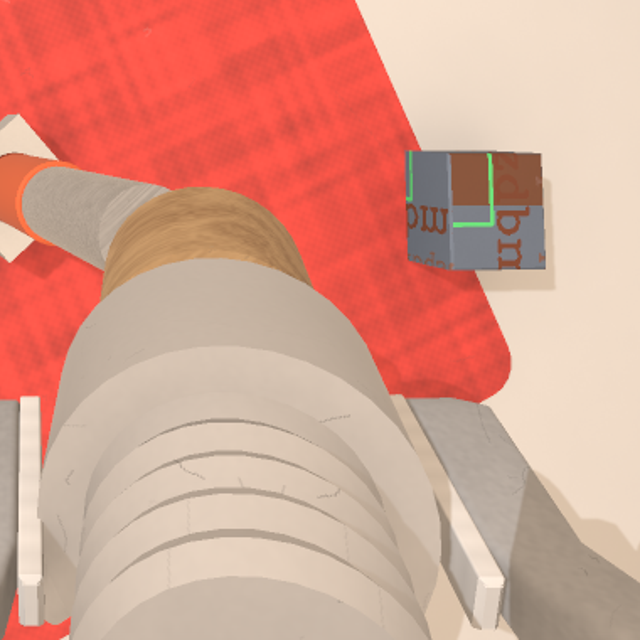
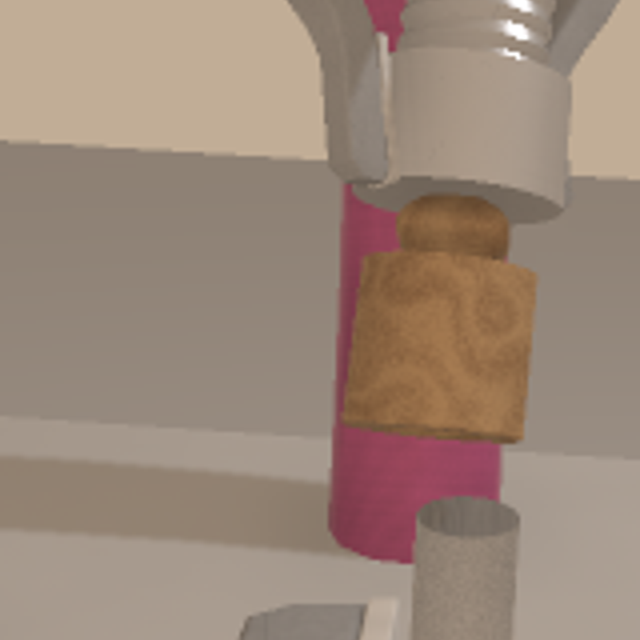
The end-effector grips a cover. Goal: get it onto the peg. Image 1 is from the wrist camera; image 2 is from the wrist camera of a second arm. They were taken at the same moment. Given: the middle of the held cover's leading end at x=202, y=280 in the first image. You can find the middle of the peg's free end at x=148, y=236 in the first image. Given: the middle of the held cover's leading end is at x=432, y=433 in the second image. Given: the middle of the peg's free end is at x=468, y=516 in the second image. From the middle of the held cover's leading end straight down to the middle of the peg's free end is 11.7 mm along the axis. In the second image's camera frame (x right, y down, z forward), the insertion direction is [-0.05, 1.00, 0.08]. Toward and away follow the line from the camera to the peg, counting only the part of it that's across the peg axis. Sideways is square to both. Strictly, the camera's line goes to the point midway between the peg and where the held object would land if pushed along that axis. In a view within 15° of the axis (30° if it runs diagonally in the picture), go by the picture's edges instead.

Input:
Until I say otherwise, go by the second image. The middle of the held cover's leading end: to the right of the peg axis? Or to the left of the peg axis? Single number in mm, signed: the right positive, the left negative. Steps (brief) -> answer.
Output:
Leading end at x=432, y=433, peg at x=468, y=516
Gap along the axis ≈ 11.7 mm
Pushed straight on, it lands at x=428, y=513
Its miss has a component of 40.0 px to the left
Scale that way ≈ 7.06 px/mm
Offset = 40.0 / 7.06 = 5.7 mm
=> -5.7

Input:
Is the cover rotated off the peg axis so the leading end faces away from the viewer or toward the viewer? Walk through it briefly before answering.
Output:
If it were straight, the cover would be seen about 71° from end-on
It's seen about 94° from end-on
Its back end leans 94 - 71 = 23° away from the viewer, so its leading end points toward the viewer
=> Toward

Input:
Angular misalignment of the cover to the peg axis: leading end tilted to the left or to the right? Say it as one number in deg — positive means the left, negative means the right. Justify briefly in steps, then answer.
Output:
Leading end at x=432, y=433
50 mm back along its center line: x=469, y=94
If it were straight, that would be at x=449, y=81
The difference has a component of 18.9 px to the right
At about 6.9 px/mm, that's 18.9 / 6.9 = 2.7 mm
Its back end leans asin(2.7 / 50) = 3° that way, so its leading end points to the left
=> 3
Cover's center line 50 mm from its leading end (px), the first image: x=230, y=514
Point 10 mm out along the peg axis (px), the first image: x=172, y=244
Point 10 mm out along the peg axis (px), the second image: x=471, y=447
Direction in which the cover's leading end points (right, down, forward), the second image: [-0.09, 0.94, -0.32]
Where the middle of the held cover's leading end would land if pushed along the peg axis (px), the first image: x=171, y=267

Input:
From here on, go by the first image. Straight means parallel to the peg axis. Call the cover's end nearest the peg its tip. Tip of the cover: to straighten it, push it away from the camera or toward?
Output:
Toward

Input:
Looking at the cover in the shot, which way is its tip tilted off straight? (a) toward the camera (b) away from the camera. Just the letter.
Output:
b
